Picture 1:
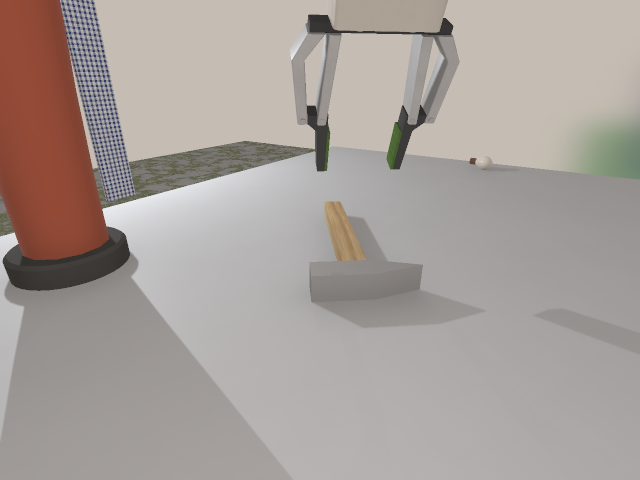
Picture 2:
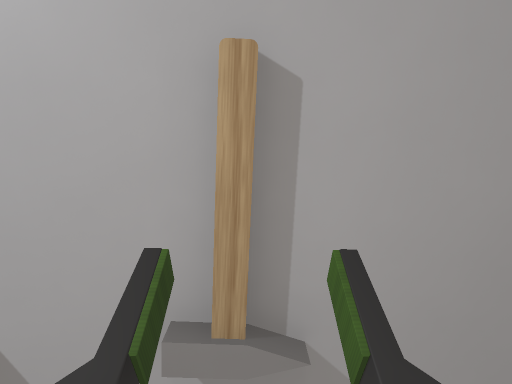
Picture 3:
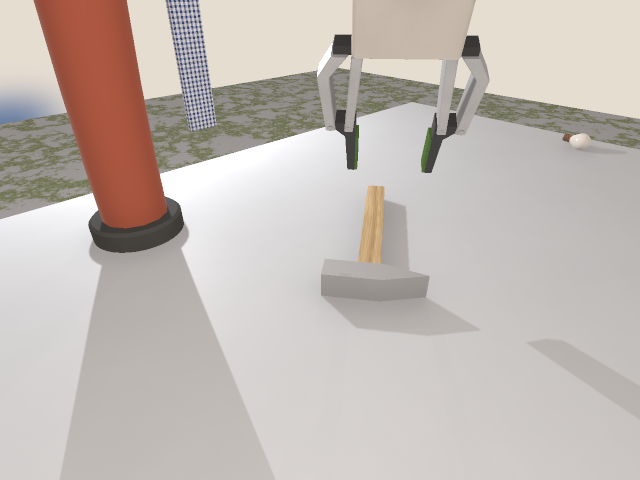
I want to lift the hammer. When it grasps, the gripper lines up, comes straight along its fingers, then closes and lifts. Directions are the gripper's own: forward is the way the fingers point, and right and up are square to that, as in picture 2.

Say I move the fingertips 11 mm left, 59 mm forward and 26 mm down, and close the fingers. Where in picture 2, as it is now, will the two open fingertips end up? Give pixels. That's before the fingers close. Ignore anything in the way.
(180, 217) and (283, 218)

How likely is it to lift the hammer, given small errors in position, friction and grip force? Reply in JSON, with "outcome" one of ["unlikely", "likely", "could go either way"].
{"outcome": "could go either way"}

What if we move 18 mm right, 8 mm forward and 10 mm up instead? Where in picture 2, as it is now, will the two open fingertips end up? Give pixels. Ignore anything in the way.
(221, 227) and (376, 228)

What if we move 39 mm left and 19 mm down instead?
(79, 297) and (224, 298)

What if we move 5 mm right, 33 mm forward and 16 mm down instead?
(200, 236) and (321, 237)

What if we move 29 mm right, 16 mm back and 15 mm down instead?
(251, 327) and (414, 327)
